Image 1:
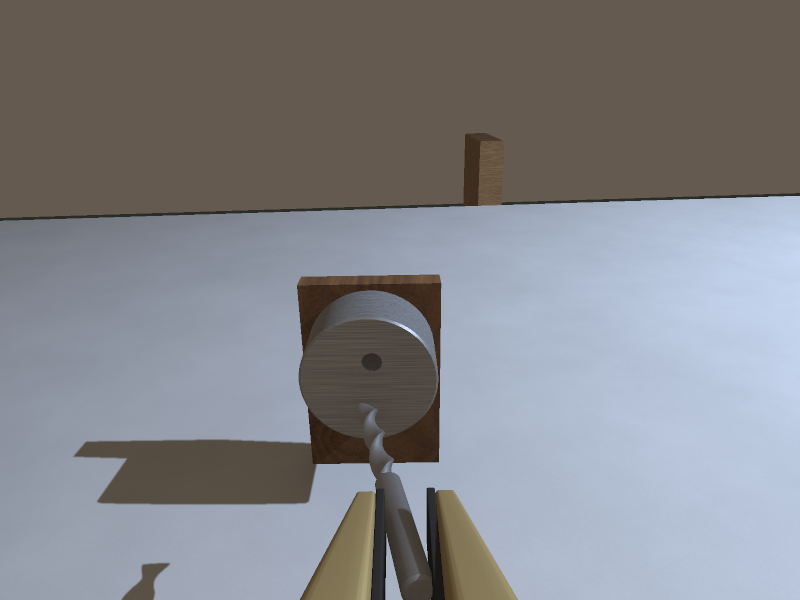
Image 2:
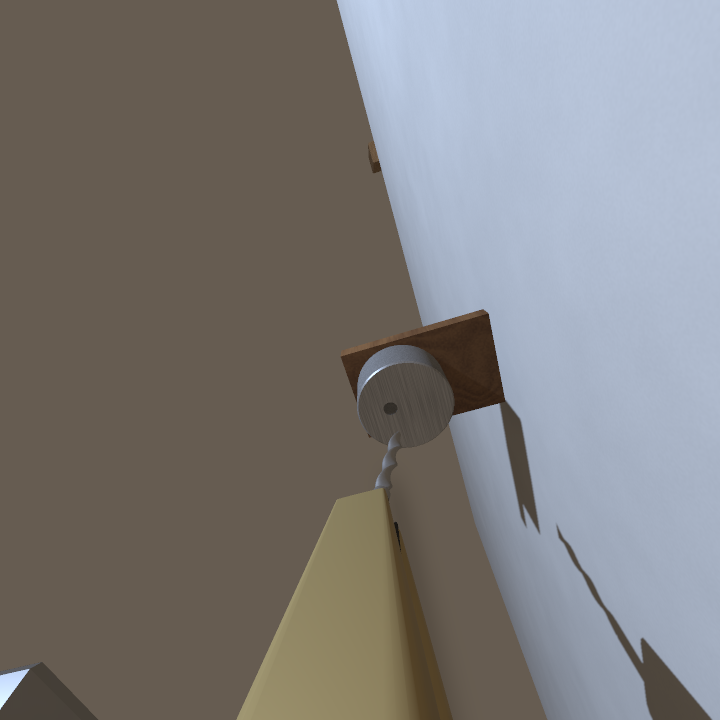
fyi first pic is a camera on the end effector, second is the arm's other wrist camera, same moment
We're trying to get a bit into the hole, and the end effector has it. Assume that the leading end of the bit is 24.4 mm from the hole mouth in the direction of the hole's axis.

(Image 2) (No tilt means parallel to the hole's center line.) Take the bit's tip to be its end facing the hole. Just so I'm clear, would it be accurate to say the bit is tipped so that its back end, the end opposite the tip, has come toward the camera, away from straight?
Yes
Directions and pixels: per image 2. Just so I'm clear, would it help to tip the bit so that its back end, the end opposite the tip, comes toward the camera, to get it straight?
No
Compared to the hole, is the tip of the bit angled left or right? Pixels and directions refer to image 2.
Right.
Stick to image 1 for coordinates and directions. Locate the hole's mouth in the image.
x=371, y=362
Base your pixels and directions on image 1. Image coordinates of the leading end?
x=366, y=408
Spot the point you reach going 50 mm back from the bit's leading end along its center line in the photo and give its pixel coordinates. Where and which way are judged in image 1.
x=396, y=513
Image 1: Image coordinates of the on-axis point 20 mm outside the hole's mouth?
x=368, y=396
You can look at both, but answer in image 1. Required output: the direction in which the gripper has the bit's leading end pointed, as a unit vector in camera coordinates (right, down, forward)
[-0.17, -0.20, 0.96]
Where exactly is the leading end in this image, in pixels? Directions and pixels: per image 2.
x=397, y=437
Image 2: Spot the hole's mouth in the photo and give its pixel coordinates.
x=390, y=408
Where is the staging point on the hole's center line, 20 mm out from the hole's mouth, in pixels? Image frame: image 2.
x=393, y=431
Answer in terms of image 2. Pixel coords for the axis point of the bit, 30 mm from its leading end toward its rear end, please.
x=386, y=477
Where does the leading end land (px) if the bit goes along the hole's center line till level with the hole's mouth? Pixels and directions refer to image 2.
x=393, y=408
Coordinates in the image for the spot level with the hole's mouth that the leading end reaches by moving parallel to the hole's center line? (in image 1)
x=370, y=365
